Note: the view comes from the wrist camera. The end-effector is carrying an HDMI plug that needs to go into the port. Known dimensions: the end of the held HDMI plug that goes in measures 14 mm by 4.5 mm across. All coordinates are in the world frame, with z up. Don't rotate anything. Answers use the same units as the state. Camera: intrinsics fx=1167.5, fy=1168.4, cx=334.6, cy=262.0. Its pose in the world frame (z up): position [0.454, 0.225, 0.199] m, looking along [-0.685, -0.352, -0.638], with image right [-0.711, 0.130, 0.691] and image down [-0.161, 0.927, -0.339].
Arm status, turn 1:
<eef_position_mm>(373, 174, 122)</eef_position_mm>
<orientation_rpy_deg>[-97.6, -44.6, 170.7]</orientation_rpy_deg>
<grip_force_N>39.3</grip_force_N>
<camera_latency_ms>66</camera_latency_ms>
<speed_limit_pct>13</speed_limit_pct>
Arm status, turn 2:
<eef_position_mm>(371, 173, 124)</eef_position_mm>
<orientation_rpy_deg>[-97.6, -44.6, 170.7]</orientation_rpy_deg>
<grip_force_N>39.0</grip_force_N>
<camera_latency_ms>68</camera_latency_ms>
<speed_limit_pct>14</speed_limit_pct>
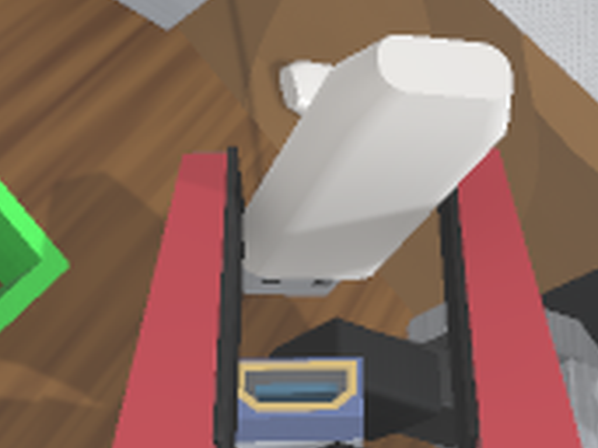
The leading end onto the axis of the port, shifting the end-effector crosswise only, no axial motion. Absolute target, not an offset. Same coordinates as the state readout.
(371, 176, 124)
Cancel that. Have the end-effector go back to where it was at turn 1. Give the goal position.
(373, 174, 122)
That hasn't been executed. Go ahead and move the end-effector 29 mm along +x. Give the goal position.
(400, 173, 124)
